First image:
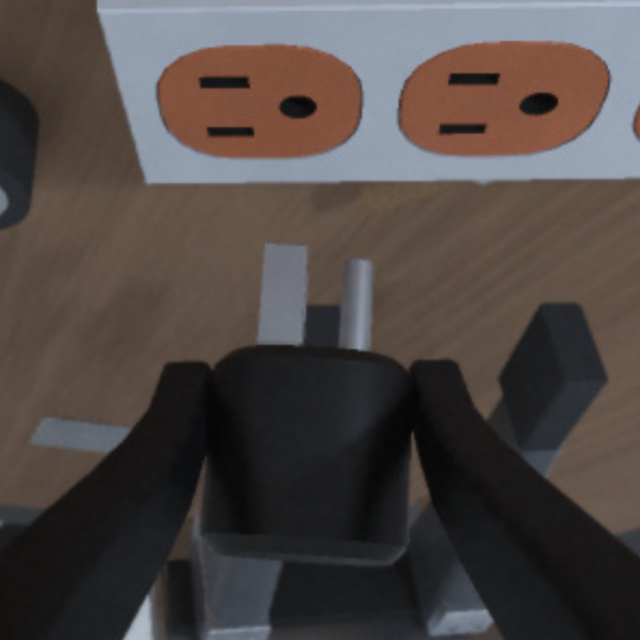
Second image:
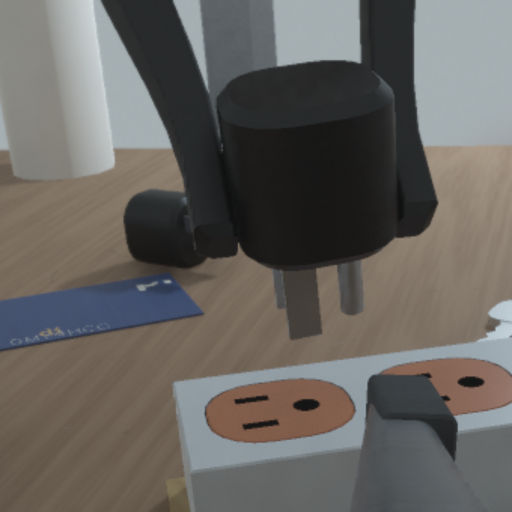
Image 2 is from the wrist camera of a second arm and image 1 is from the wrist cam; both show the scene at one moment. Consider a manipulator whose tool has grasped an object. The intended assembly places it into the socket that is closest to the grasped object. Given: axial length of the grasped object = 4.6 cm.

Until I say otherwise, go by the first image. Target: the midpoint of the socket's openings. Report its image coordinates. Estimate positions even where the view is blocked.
[260, 107]
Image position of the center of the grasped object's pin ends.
[320, 259]
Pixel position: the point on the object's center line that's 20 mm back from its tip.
[313, 385]
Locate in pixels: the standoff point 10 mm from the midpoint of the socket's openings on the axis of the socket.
[259, 162]
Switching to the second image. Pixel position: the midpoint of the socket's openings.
[279, 408]
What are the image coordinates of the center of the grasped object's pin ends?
[324, 316]
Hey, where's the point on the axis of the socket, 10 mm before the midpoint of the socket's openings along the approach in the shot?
[276, 365]
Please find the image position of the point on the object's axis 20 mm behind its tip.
[315, 222]
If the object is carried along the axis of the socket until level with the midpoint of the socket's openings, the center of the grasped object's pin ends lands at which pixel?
[329, 418]
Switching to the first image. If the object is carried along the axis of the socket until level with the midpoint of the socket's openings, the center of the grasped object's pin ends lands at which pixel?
[319, 136]
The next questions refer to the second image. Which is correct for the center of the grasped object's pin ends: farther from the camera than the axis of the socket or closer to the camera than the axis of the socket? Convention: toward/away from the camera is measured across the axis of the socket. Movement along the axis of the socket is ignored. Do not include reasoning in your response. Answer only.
Closer
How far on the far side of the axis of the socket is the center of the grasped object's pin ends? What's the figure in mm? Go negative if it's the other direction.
-6.2
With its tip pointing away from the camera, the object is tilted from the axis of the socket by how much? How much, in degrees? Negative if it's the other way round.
9.3
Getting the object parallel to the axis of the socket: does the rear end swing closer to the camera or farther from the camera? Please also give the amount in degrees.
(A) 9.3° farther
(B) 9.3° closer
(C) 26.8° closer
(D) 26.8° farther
A
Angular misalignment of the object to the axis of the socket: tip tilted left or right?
Right
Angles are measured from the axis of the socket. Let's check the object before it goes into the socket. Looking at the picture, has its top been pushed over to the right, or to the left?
Left
